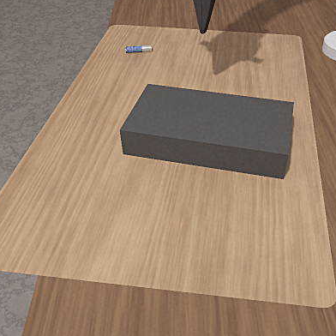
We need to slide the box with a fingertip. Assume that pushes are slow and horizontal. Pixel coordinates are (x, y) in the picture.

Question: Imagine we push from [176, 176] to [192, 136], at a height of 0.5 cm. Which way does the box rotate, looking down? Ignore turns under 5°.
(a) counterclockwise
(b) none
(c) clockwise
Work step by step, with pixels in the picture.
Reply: In the picture, it goes mostly up.
The center of mass is at [210, 127]. Projected to the push's height, it's at [209, 136].
The push's line passes left of the center of mass.
Pushing up, left of the center of mass, turns it clockwise.
Answer: c
